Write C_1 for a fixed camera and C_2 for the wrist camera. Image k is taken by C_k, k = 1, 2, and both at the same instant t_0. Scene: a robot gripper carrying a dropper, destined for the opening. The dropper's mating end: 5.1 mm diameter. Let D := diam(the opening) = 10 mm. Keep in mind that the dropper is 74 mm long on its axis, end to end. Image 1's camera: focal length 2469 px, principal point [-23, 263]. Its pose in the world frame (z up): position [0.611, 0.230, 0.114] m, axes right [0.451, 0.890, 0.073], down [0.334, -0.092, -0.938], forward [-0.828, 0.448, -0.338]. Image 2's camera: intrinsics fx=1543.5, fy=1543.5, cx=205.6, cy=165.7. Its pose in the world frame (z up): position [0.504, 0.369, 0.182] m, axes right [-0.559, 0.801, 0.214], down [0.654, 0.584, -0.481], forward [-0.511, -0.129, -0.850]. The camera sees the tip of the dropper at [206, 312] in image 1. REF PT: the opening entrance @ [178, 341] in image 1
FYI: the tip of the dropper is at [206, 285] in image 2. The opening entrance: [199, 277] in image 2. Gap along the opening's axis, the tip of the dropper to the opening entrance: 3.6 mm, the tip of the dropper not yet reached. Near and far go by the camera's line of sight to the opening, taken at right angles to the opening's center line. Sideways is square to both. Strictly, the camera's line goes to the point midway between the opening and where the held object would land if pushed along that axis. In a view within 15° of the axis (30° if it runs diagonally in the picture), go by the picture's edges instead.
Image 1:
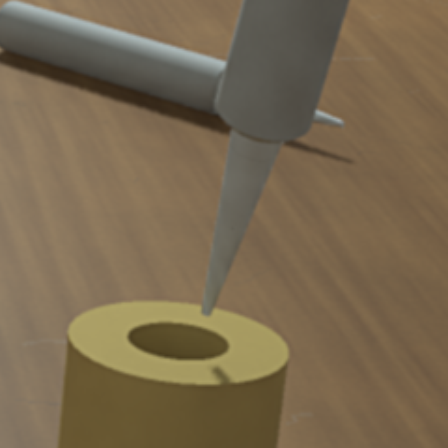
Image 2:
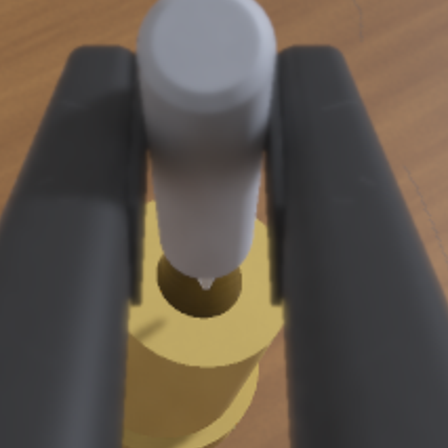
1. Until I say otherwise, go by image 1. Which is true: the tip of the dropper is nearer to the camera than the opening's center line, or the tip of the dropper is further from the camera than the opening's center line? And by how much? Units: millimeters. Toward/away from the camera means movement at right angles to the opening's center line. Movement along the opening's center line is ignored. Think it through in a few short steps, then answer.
Image 1: leading end at [206, 312], opening at [178, 341]
Image 2: leading end at [206, 285], opening at [199, 277]
Let g be the gap along the axis, d the offset away from image 1's camera, and s the offset to the right in image 1
s ≈ 2.4 mm
In image 1 it looks 3.0 mm out along the axis: 0.93 g + 0.36 d = 3.0
In image 2 it looks 1.0 mm across the axis (right is positive): 0.71 d + 0.71 s = 1.0
Solving: g = 3.6 mm, d = -1.0 mm
So: nearer, 1.0 mm
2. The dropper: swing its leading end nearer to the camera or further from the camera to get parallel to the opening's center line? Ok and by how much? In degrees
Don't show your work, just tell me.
nearer, 16°
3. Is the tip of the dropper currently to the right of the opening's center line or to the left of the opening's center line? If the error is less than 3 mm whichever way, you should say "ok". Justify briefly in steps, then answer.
Leading end at [206, 312], opening at [178, 341]
Gap along the axis ≈ 3.6 mm
Pushed straight in, it lands at [202, 347]
Its miss has a component of 24.6 px to the right
Scale that way ≈ 10.35 px/mm
Offset = 24.6 / 10.35 = 2.4 mm
So: ok
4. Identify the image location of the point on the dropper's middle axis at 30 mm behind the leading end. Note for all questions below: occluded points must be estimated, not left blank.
[281, 51]
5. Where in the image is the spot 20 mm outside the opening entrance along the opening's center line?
[199, 144]
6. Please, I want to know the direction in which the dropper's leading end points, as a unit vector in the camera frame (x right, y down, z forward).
[-0.17, 0.79, 0.59]
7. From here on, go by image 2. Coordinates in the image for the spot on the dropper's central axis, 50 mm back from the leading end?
[206, 151]
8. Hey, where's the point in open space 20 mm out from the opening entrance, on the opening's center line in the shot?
[240, 195]
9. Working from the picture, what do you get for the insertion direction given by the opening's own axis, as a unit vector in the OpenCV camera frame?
[-0.21, 0.48, 0.85]
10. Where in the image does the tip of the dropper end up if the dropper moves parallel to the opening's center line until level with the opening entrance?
[199, 298]
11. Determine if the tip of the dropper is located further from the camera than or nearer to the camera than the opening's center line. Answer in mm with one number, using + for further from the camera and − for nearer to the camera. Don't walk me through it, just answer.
-2.3
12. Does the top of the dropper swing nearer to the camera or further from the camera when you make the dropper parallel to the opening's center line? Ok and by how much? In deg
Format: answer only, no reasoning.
further, 17°
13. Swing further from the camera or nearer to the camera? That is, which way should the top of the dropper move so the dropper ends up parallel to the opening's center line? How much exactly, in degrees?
further, 17°
